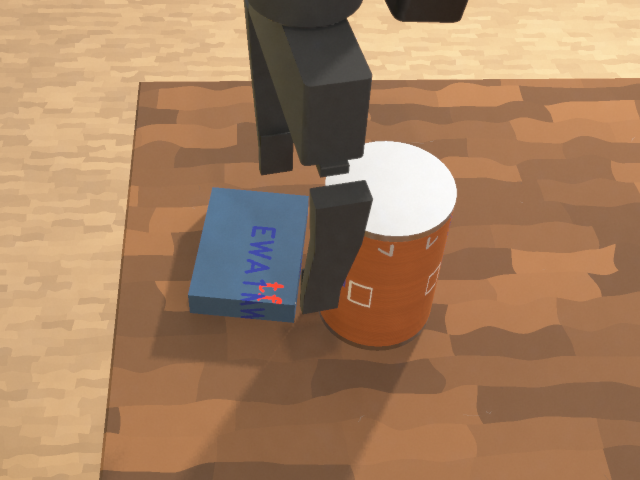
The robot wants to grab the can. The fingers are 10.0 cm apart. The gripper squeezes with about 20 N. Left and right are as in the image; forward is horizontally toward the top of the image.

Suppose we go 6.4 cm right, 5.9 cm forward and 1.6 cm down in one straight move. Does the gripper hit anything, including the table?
Yes
